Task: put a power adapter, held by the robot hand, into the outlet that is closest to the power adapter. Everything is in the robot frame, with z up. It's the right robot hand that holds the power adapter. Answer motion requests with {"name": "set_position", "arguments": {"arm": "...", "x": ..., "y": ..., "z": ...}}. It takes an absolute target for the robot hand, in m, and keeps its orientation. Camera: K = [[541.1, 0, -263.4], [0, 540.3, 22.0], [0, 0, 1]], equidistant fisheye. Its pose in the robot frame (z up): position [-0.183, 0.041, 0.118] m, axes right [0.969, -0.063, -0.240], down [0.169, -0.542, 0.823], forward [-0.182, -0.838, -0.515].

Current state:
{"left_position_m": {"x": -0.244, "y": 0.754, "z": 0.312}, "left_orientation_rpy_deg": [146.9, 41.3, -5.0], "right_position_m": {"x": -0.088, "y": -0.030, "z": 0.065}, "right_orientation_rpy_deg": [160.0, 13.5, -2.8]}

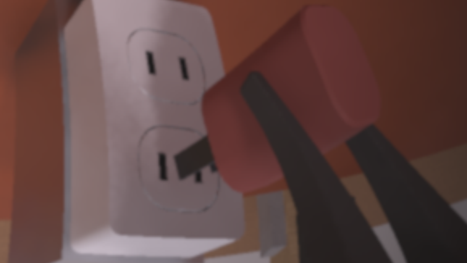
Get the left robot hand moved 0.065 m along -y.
{"name": "set_position", "arguments": {"arm": "left", "x": -0.244, "y": 0.689, "z": 0.312}}
